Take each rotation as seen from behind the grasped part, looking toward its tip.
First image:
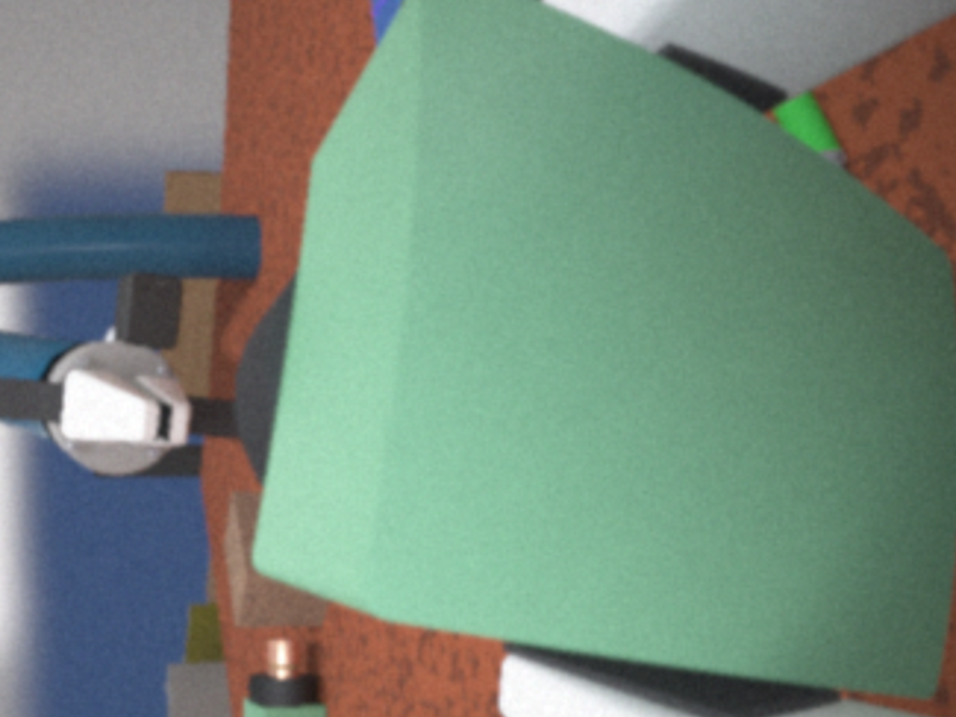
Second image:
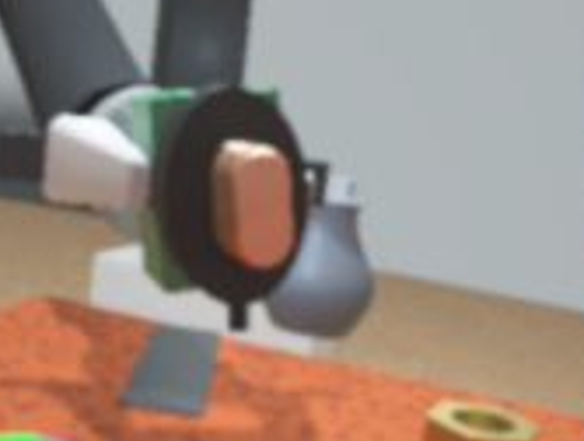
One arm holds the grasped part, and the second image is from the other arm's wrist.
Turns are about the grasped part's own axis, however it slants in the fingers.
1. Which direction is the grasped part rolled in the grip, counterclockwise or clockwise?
Clockwise
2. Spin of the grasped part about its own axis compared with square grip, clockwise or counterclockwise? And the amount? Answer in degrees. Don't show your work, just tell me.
Clockwise, 10.6 deg
